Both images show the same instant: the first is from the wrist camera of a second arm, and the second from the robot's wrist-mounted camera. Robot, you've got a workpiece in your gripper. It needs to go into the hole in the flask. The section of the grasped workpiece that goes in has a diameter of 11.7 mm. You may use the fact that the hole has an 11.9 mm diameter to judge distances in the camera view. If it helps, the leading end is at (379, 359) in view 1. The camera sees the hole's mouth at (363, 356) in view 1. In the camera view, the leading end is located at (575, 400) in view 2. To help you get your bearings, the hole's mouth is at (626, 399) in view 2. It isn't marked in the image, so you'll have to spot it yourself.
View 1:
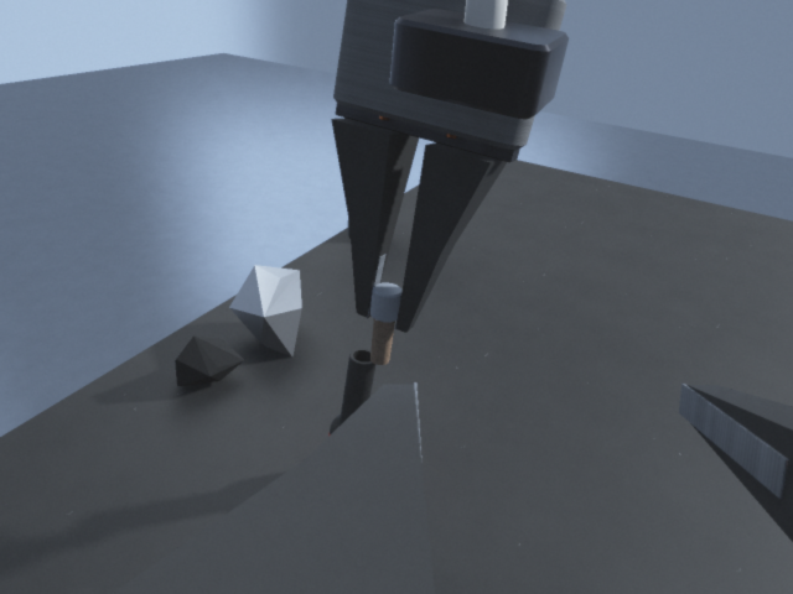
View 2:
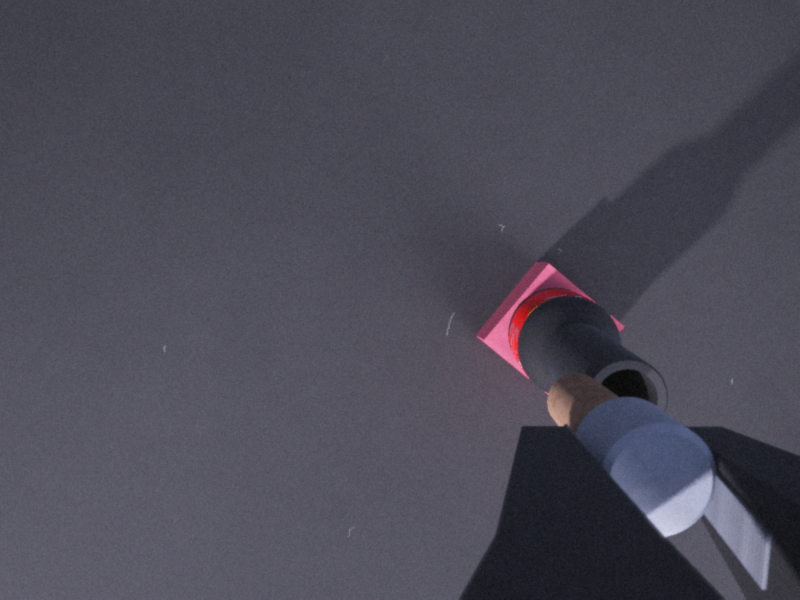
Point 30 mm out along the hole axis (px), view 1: (370, 311)
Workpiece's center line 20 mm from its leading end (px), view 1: (383, 329)
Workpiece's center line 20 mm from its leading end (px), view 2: (606, 430)
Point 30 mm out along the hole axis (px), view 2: (677, 445)
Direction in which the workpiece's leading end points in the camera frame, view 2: [-0.04, -0.12, 0.99]
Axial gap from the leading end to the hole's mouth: 2 mm
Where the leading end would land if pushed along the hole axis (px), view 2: (573, 398)
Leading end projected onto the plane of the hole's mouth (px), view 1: (379, 362)
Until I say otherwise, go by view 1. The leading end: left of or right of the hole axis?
Right
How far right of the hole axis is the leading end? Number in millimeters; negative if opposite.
+10
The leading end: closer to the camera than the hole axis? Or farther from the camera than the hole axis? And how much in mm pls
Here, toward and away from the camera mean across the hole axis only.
4 mm closer
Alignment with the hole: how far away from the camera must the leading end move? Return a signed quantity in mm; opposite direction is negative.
+4
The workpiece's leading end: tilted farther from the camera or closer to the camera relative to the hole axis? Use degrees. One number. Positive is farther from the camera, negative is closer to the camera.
-1.5
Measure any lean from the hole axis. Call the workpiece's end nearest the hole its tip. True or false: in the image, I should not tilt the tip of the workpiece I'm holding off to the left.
False
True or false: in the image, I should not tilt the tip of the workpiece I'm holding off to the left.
False
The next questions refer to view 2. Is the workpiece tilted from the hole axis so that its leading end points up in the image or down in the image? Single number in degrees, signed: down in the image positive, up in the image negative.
-0.3
